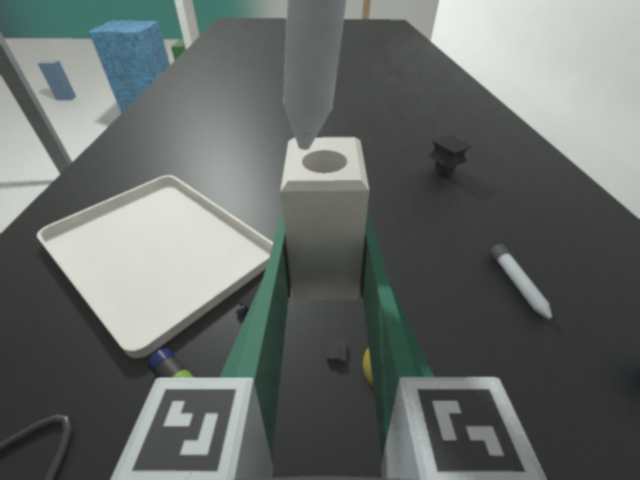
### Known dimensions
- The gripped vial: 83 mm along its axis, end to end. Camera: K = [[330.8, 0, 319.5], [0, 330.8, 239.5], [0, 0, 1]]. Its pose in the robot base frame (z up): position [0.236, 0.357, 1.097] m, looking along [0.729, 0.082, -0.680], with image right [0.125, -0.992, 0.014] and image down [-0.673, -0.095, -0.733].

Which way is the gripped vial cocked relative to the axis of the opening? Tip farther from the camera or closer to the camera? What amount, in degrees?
5° closer

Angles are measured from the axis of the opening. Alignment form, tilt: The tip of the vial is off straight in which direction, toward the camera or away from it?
The tip is off straight by 5° toward the camera.

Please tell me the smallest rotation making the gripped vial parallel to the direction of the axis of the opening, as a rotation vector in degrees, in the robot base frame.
[-7, -6, 0]

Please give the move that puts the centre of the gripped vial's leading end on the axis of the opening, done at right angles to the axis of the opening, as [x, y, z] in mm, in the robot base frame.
[4.2, -5.2, 0.2]

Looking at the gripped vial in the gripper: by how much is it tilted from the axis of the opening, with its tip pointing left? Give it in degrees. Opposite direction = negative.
8

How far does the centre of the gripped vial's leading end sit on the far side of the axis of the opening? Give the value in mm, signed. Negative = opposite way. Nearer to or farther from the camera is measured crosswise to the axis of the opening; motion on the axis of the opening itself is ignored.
-3

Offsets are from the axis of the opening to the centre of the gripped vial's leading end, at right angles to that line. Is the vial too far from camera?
No

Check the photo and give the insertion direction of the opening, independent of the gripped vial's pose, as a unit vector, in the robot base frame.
[0.01, -0.03, -1.00]

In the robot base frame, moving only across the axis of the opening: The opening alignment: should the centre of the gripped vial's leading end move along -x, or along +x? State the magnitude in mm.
4 mm +x

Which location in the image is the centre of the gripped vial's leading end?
(304, 147)

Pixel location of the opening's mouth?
(324, 161)

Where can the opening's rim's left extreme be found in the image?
(301, 161)

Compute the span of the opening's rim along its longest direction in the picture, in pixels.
46

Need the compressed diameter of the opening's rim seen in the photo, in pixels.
23

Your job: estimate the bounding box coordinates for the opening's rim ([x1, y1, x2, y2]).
[301, 150, 347, 173]

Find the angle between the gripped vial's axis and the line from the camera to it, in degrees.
68

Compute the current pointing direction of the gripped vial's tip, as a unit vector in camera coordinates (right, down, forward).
[-0.11, 0.79, 0.60]

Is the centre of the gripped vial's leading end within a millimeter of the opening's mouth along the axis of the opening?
No

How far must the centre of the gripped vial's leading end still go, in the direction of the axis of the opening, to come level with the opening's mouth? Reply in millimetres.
6 mm

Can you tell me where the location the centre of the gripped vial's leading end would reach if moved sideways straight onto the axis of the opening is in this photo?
(324, 141)

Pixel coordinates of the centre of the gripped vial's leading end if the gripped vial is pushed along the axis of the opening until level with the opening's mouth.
(305, 167)

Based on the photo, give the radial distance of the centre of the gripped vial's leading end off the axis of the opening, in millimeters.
7
